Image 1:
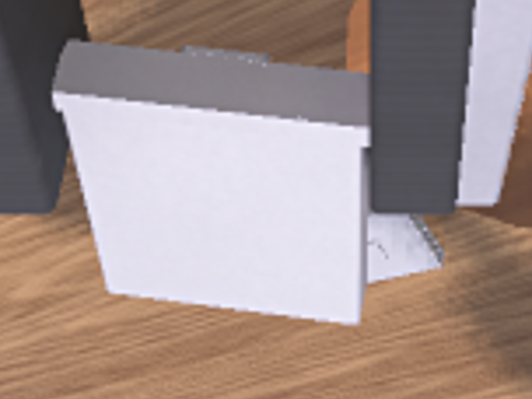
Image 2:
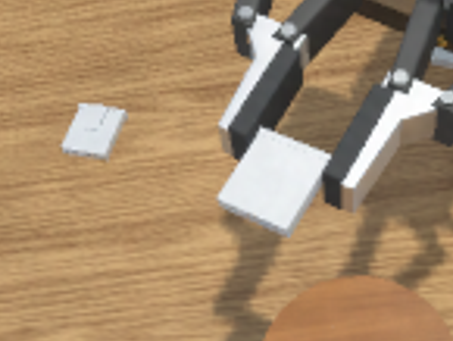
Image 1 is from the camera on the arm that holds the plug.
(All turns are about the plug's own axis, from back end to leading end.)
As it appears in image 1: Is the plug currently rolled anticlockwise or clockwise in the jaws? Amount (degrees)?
Clockwise, 9°
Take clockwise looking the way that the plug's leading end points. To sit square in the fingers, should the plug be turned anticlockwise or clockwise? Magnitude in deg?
Anticlockwise, 9°
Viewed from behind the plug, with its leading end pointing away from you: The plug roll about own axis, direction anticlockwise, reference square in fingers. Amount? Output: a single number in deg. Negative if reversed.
-9
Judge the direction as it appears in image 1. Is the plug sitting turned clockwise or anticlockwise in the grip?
Clockwise
